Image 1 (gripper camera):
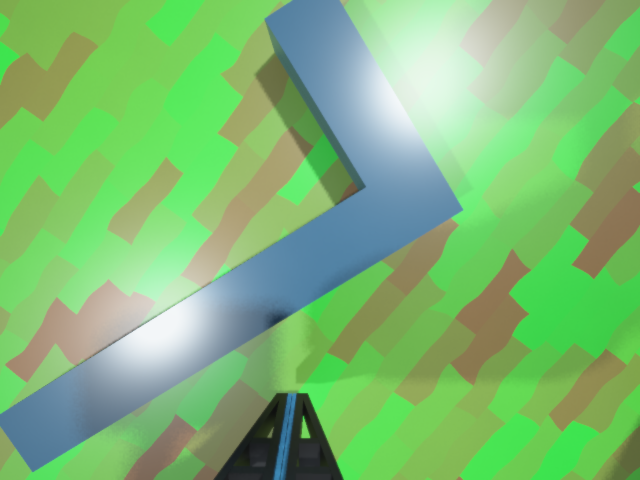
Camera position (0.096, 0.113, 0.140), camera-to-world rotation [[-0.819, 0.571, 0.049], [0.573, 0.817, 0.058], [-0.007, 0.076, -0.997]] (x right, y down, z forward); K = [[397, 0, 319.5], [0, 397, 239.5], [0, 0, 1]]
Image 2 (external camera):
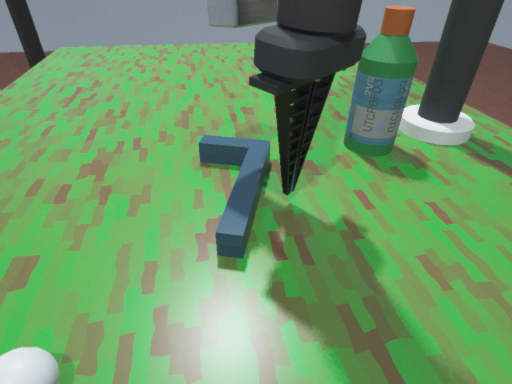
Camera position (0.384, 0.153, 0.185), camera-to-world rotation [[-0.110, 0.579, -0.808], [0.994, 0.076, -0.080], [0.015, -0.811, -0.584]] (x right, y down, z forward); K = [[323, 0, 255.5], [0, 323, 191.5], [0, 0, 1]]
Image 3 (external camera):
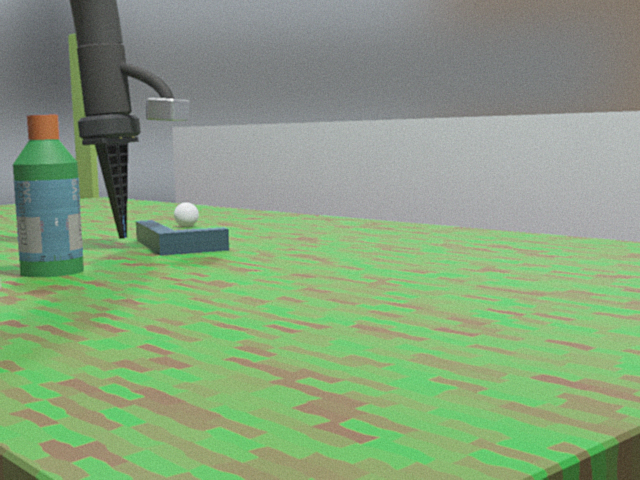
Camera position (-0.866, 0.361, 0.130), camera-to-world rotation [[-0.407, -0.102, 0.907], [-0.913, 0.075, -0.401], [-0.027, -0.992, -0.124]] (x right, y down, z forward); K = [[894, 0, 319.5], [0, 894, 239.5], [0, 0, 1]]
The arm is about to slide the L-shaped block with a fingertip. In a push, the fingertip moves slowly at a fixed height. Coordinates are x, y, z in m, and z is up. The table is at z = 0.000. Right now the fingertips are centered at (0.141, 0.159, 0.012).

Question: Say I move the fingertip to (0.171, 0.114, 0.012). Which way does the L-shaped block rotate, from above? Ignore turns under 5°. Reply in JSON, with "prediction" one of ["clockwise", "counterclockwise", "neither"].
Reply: {"prediction": "clockwise"}
